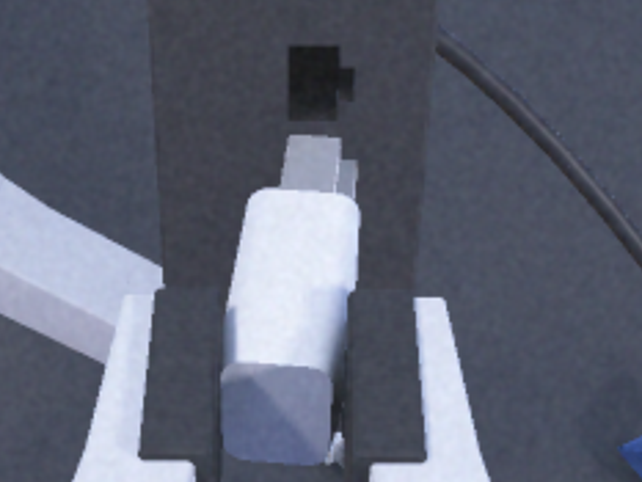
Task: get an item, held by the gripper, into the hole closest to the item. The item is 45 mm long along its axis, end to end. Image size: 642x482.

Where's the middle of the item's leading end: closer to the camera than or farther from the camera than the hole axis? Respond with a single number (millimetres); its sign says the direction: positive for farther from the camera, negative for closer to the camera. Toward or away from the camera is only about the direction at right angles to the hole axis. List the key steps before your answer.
Tip at x=314, y=171, hole at x=313, y=83
Gap along the axis ≈ 21.1 mm
Pushed straight in, it lands at x=313, y=83
Its miss has a component of 0.7 px closer to the camera
Scale that way ≈ 6.21 px/mm
Offset = 0.7 / 6.21 = 0.1 mm
So: -0.1

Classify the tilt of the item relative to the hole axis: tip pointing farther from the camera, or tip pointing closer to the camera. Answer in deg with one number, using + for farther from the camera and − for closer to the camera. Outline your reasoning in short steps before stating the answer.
If it were straight, the item would be seen about 35° from end-on
It's seen about 37° from end-on
Its tail end leans 37 - 35 = 2° farther from the camera, so its tip points closer to the camera
So: -2

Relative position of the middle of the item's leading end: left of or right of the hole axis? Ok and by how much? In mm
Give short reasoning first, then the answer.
Tip at x=314, y=171, hole at x=313, y=83
Gap along the axis ≈ 21.1 mm
Pushed straight in, it lands at x=313, y=83
Its miss has a component of 0.3 px left
Scale that way ≈ 7.17 px/mm
Offset = 0.3 / 7.17 = 0.0 mm
So: 0.0 mm

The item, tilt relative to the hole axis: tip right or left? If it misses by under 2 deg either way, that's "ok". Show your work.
Tip at x=314, y=171
30 mm back along its center line: x=290, y=325
If it were straight, that would be at x=316, y=322
The difference has a component of 26.0 px left
At about 8.55 px/mm, that's 26.0 / 8.55 = 3.0 mm
Its tail end leans asin(3.0 / 30) = 6° that way, so its tip points right
So: Right

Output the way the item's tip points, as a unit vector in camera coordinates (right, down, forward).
[0.11, -0.72, 0.69]
